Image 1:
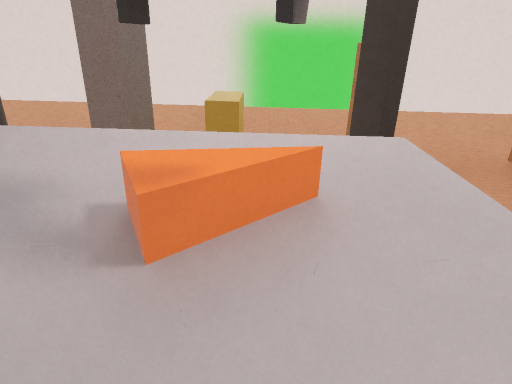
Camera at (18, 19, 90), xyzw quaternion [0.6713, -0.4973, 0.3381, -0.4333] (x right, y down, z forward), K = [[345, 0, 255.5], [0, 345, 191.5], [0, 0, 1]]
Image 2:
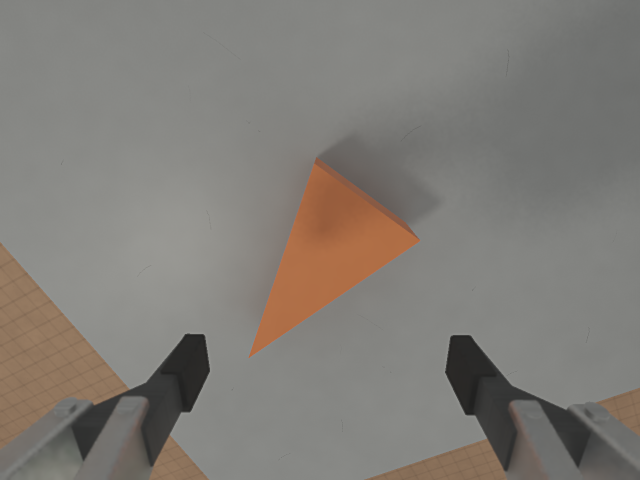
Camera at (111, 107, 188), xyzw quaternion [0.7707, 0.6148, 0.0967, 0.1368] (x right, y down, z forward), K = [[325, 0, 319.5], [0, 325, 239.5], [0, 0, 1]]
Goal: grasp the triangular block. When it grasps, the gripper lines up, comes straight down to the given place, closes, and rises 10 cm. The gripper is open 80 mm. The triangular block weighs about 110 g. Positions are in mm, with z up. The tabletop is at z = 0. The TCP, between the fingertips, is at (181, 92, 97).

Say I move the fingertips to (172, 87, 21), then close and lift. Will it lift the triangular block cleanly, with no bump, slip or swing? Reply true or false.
false
